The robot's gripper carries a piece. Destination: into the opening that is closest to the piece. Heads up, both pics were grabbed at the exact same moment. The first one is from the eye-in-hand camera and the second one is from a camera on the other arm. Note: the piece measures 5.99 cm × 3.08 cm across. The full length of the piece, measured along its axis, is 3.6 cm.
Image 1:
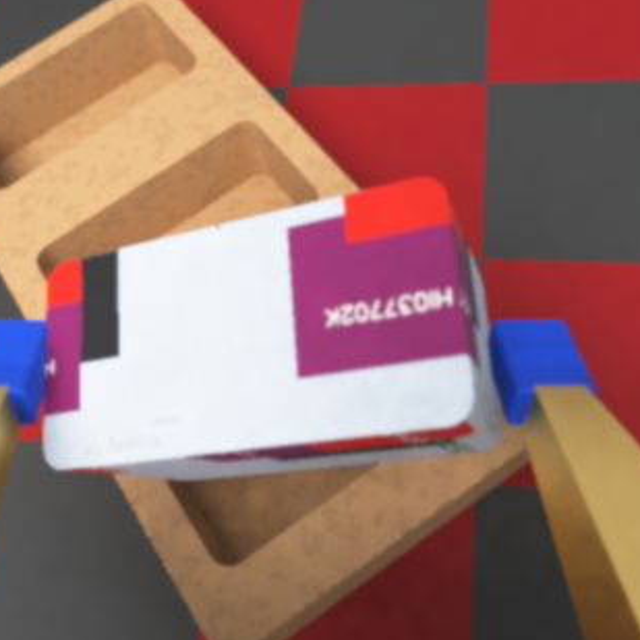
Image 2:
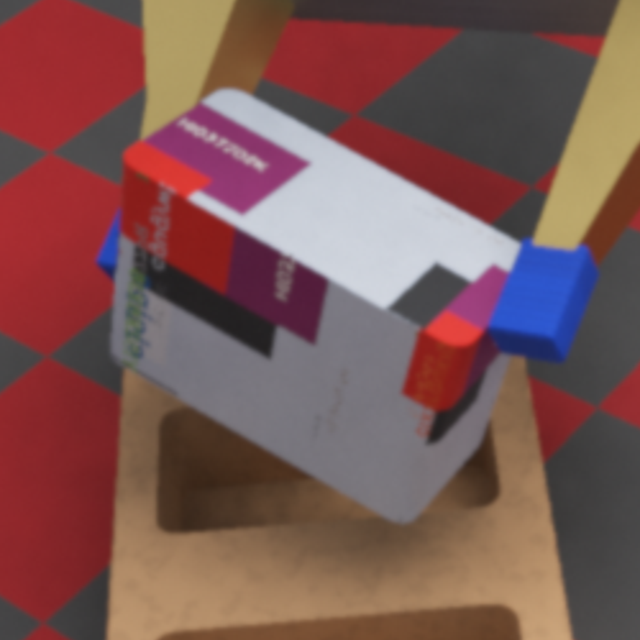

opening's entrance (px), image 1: (310, 410)
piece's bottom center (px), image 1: (317, 379)
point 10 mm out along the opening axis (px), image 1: (303, 392)
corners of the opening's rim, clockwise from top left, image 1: (139, 437), (386, 267), (491, 383), (222, 575)
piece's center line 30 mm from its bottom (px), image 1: (245, 341)
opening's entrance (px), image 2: (325, 456)
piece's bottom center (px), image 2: (299, 396)
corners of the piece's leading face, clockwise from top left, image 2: (102, 354), (204, 275), (487, 435), (405, 529)
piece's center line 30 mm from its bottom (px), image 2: (332, 242)
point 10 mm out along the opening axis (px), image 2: (319, 413)
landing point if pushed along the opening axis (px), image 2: (309, 454)
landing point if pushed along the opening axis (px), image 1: (324, 404)
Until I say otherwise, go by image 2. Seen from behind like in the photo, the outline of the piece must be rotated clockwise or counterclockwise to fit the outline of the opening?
counterclockwise
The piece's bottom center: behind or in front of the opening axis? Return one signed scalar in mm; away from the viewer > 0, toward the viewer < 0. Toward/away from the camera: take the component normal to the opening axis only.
+0.9
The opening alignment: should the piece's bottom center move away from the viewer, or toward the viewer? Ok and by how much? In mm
toward, 0.9 mm
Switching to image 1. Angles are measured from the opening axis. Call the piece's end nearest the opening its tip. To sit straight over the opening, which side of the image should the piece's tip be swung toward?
Left
